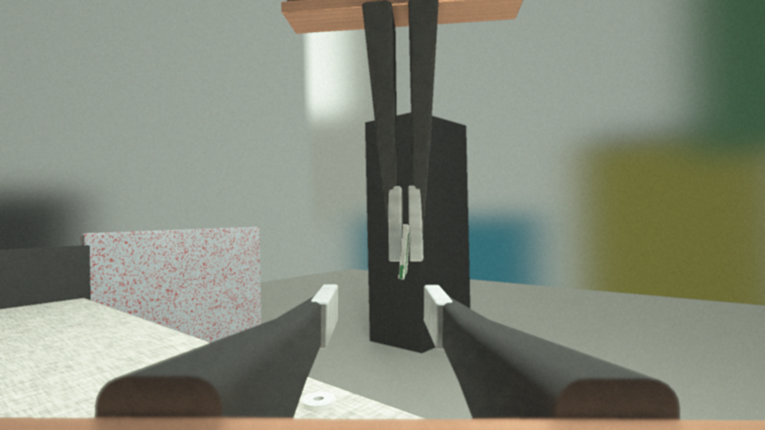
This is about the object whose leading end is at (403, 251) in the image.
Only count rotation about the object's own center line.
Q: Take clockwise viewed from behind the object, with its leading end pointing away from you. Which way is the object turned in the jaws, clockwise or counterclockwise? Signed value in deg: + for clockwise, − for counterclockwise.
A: -6
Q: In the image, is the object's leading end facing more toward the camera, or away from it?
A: toward
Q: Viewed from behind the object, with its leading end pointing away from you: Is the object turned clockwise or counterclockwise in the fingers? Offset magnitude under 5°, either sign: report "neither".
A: counterclockwise
